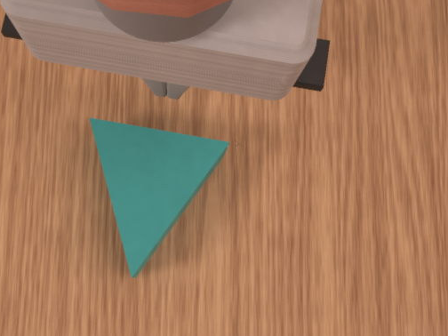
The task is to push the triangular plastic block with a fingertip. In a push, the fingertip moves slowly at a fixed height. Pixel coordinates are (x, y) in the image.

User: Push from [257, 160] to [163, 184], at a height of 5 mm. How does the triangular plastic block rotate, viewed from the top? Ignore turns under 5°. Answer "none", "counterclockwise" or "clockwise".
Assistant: counterclockwise
